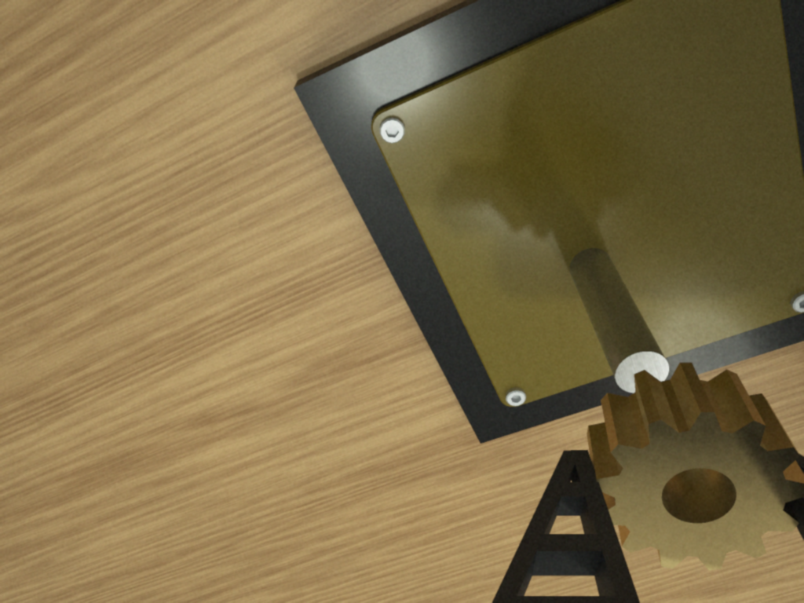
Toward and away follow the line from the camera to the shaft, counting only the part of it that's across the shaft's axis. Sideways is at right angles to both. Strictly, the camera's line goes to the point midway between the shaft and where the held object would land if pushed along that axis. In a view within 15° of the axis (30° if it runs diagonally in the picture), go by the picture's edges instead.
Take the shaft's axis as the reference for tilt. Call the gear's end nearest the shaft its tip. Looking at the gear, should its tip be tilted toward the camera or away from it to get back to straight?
toward

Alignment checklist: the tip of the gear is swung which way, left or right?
right

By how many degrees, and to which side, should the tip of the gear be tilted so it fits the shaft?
4° to the left

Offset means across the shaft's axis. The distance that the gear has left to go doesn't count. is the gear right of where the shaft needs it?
yes

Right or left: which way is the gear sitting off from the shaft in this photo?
right

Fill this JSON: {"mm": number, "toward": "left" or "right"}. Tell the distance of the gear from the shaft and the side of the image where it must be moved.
{"mm": 0.8, "toward": "left"}
